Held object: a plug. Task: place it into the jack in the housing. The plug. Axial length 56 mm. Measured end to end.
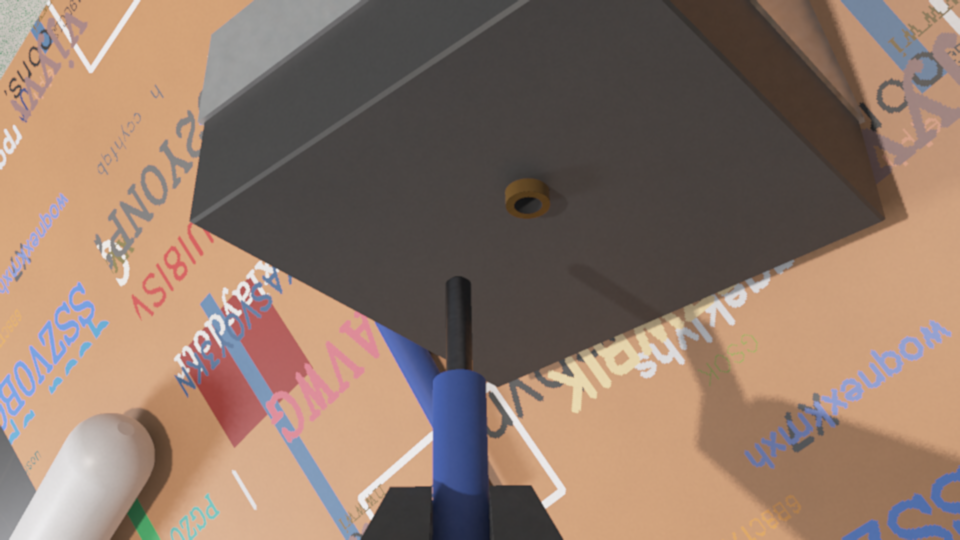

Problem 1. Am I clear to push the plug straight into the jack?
No. Move the plug 11.5 mm to the right and 0.8 mm away from the viewer. Then guide it straight in.
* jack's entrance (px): (527, 205)
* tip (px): (458, 280)
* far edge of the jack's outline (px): (527, 213)
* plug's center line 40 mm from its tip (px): (461, 525)
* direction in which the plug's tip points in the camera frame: [-0.01, -0.83, 0.56]
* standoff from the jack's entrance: 15.0 mm
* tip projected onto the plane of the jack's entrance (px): (457, 204)
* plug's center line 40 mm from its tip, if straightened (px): (461, 525)
